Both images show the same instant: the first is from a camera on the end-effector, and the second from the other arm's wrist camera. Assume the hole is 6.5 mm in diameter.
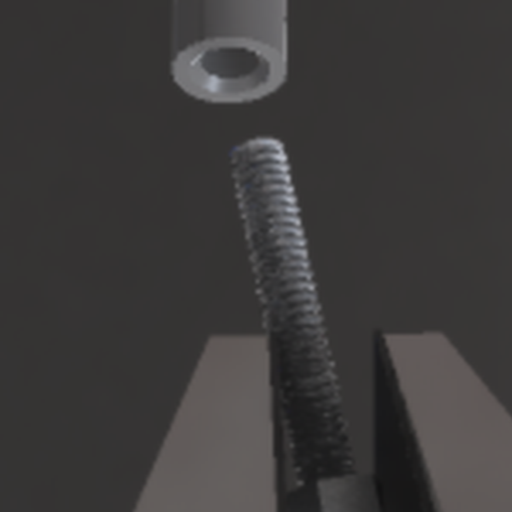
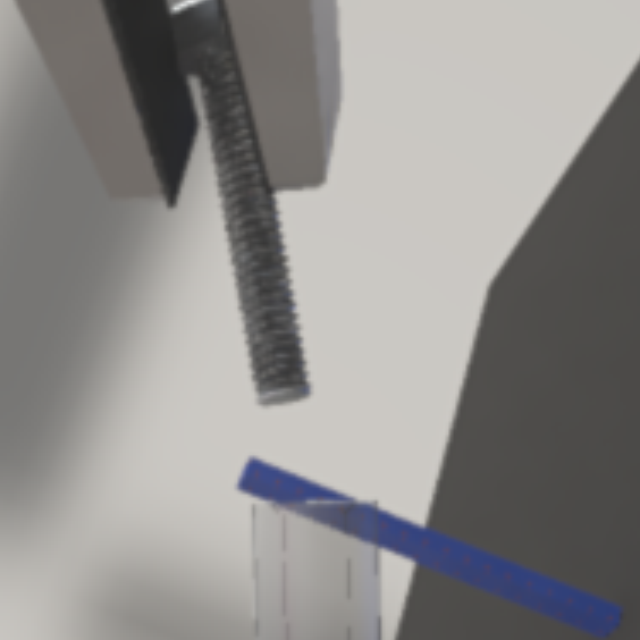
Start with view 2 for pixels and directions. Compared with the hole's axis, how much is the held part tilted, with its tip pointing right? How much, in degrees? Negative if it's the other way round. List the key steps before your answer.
Tip at (284, 399)
30 mm back along its center line: (233, 114)
If it were straight, that would be at (276, 96)
The difference has a component of 44.3 px left
At about 9.91 px/mm, that's 44.3 / 9.91 = 4.5 mm
Its rear end leans asin(4.5 / 30) = 9° that way, so its tip points right
Answer: 9
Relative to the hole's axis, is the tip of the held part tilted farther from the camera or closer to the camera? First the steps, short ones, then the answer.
If it were straight, the held part would be seen about 93° from end-on
It's seen about 101° from end-on
Its rear end leans 101 - 93 = 8° farther from the camera, so its tip points closer to the camera
Answer: Closer
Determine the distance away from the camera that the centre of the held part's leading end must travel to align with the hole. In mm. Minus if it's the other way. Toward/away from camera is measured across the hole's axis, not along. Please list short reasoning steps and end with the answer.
View 2: tip at (284, 399), hole at (314, 502)
View 1: tip at (256, 150), hole at (229, 71)
Let g be the gap along the axis, d the offset away from view 2's camera, and s the offset to the right in view 2
s ≈ -2.7 mm
In view 2 it looks 10.4 mm out along the axis: 1.0 g + 0.02 d = 10.4
In view 1 it looks 8.4 mm out along the axis: 0.82 g + 0.55 d + 0.13 s = 8.4
Solving: g = 10.4 mm, d = 0.4 mm
Answer: -0.4
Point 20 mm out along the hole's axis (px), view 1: (231, 232)
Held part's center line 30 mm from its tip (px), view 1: (315, 426)
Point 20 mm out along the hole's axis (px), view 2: (308, 301)
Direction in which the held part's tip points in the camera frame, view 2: [0.17, 0.98, -0.09]
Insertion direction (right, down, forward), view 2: [0.03, 1.00, 0.04]
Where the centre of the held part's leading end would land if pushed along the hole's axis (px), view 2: (287, 502)
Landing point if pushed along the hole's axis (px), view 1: (254, 69)
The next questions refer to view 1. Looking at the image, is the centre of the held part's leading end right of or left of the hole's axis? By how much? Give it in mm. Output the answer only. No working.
Right, 2.7 mm
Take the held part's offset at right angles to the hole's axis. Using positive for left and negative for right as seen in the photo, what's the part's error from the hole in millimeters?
-2.7 mm
